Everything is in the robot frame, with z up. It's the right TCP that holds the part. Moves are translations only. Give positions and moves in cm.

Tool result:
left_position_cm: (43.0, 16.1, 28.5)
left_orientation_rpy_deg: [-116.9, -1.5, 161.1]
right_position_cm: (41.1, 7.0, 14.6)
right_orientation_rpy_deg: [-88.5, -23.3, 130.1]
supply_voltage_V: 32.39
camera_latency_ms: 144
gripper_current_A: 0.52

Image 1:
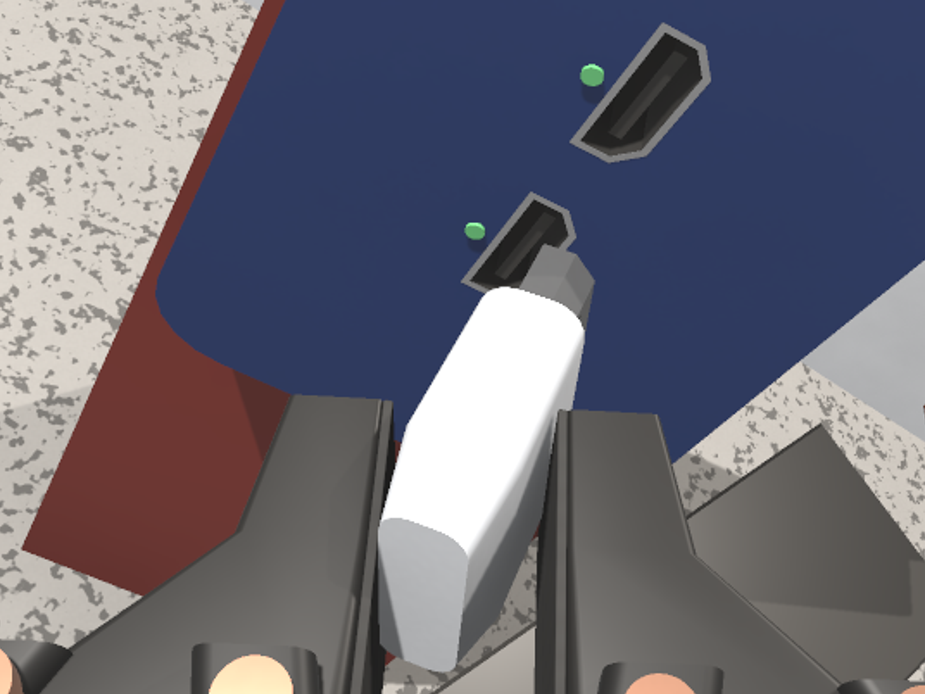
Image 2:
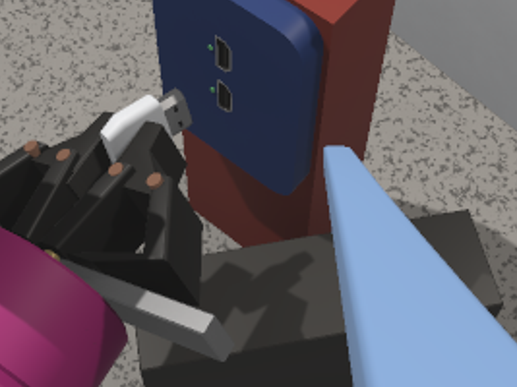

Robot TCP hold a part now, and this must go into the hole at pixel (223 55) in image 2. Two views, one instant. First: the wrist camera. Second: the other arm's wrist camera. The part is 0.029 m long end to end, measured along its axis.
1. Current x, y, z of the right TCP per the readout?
(41.1, 7.0, 14.6)
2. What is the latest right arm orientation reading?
[-88.5, -23.3, 130.1]
